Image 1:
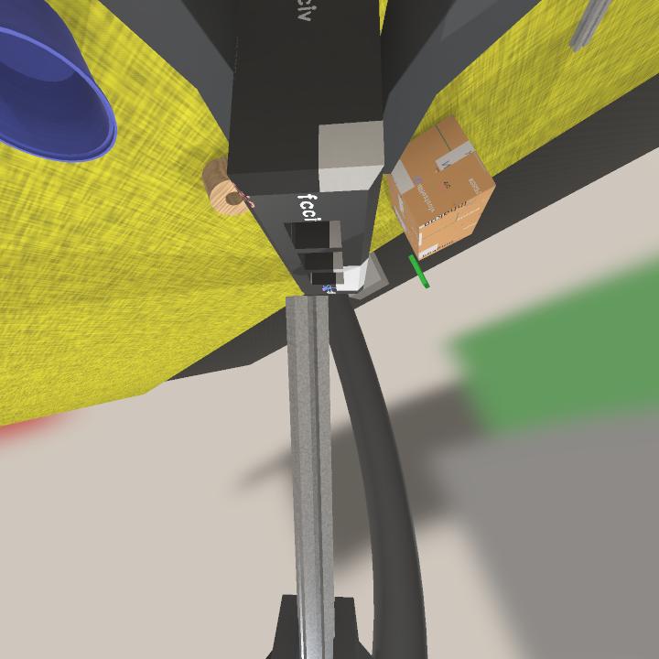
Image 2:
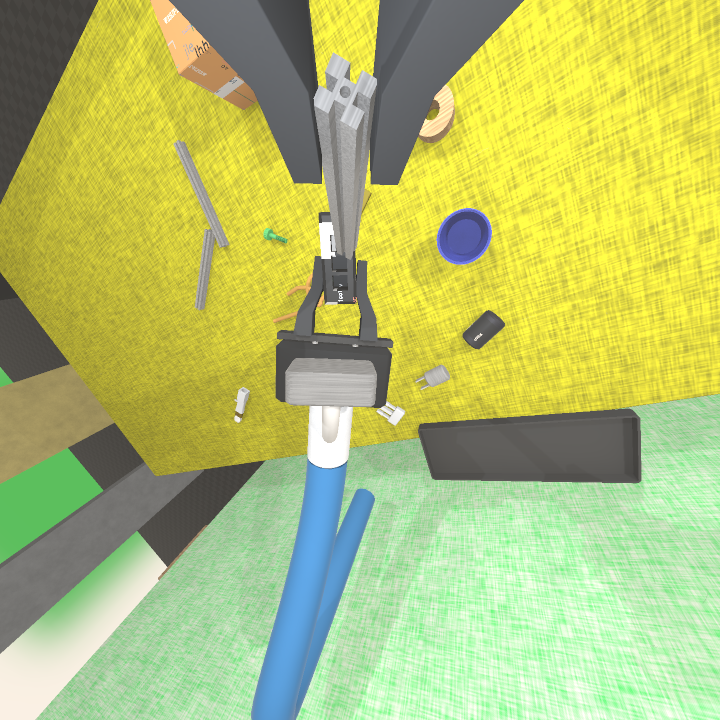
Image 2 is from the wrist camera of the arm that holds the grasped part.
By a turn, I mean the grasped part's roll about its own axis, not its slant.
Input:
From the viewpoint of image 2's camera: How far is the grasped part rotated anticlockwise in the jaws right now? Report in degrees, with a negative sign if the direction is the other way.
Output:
-26.7
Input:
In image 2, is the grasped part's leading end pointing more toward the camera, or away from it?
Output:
Away
